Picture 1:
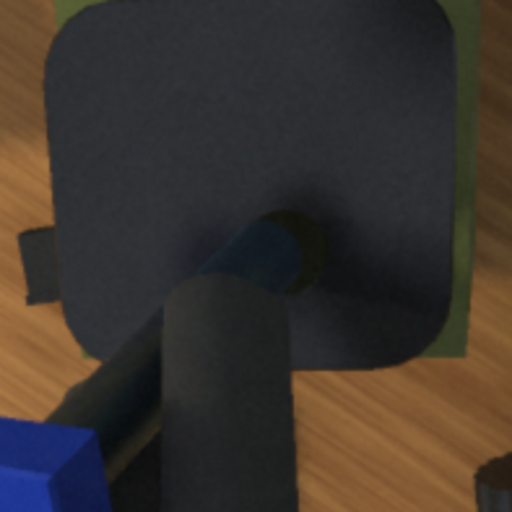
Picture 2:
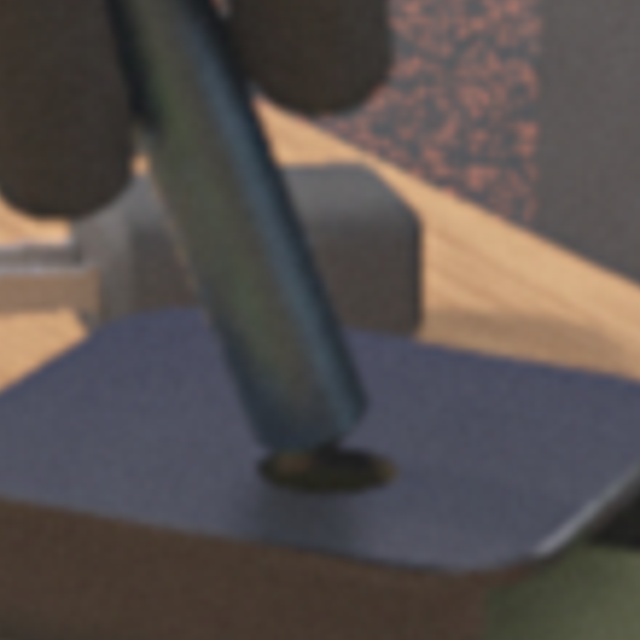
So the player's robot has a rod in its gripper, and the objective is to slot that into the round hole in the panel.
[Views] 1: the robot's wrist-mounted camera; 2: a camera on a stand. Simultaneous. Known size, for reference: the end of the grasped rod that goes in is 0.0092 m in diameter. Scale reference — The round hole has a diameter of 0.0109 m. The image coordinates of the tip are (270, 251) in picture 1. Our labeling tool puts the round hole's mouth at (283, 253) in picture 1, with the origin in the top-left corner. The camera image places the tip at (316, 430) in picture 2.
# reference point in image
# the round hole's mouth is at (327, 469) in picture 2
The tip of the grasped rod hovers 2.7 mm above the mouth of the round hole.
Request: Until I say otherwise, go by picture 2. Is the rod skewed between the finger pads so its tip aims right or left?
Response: Right
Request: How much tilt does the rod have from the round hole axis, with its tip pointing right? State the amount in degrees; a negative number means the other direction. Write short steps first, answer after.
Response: Tip at (316, 430)
30 mm back along its center line: (177, 73)
If it were straight, that would be at (323, 37)
The difference has a component of 144.5 px left
At about 14.04 px/mm, that's 144.5 / 14.04 = 10.3 mm
Its rear end leans asin(10.3 / 30) = 20° that way, so its tip points right
=> +20
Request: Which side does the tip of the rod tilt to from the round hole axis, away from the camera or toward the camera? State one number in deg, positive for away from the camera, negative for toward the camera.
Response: +7
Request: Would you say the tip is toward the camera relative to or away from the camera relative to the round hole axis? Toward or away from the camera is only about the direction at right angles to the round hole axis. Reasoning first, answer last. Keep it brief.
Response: Picture 2: tip at (316, 430), round hole at (327, 469)
Picture 1: tip at (270, 251), round hole at (283, 253)
Let g be the gap along the axis, d the offset away from picture 2's camera, and s the offset to the right in picture 2
s ≈ -0.9 mm
In picture 2 it looks 2.9 mm out along the axis: 0.94 g + 0.35 d = 2.9
In picture 1 it looks -1.4 mm across the axis (right is positive): -0.91 d + 0.41 s = -1.4
Solving: g = 2.7 mm, d = 1.1 mm
=> Away
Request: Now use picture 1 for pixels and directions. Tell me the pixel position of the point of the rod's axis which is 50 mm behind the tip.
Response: (67, 461)
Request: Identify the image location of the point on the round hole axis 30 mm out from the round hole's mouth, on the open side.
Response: (242, 302)
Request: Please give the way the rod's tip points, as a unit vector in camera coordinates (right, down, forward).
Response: [0.51, -0.54, 0.67]
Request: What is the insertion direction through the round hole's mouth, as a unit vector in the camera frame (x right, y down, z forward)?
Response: [0.29, -0.34, 0.89]
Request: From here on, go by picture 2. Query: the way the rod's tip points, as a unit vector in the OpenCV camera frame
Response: [0.29, 0.80, 0.52]
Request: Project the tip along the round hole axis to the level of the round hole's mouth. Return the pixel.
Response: (315, 464)
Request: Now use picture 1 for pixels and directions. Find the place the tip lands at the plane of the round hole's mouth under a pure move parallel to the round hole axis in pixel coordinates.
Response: (273, 247)
